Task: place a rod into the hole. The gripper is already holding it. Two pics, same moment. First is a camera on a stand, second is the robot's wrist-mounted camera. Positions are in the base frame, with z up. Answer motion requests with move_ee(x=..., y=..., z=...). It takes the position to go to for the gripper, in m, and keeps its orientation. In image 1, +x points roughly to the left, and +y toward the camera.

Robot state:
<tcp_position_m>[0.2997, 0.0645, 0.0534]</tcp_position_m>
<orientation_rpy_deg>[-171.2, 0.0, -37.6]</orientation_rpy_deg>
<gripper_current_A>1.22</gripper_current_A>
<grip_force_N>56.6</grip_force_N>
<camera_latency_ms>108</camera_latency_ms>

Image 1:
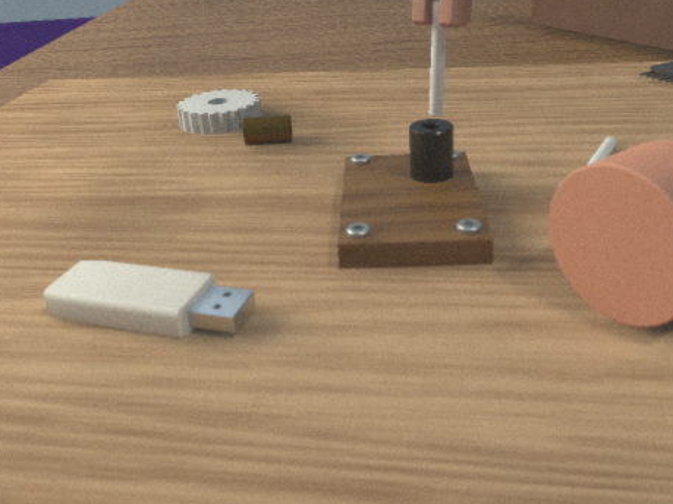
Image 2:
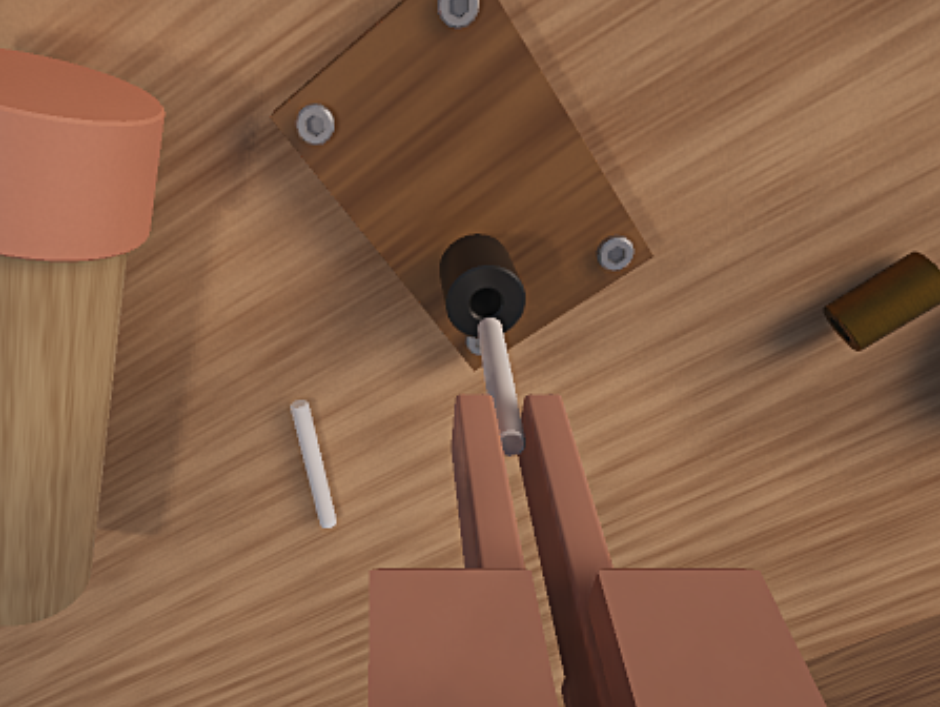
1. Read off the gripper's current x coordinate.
0.2997
